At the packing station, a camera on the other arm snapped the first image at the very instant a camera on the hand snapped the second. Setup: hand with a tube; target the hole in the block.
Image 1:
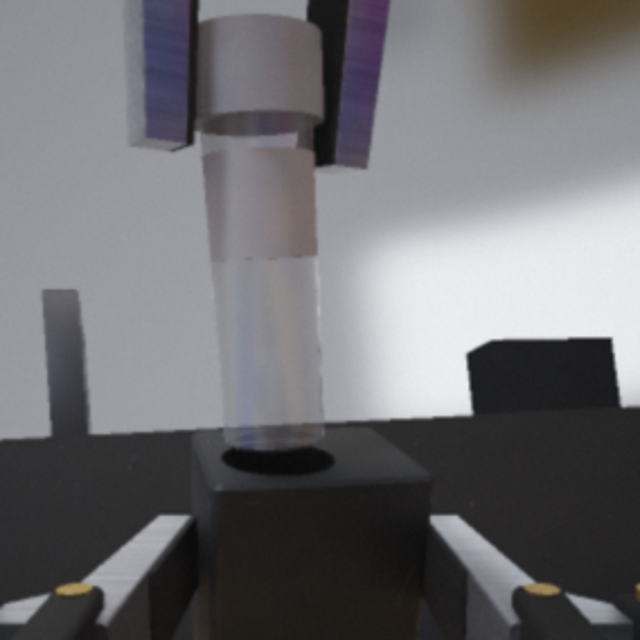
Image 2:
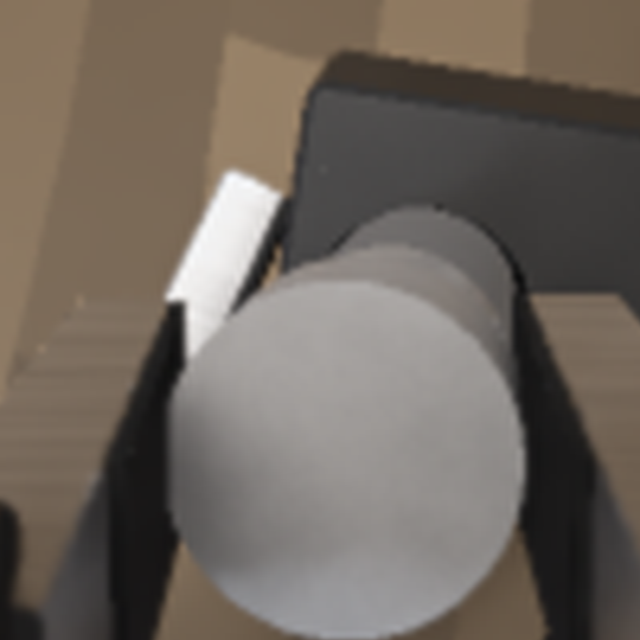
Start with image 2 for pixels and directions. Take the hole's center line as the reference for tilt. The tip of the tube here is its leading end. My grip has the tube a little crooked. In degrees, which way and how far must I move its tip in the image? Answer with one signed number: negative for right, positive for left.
4.2°
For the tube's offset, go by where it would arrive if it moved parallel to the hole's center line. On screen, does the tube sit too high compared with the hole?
Yes
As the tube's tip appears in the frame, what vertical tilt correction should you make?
Tip tilted up
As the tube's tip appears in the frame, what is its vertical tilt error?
Tip tilted down
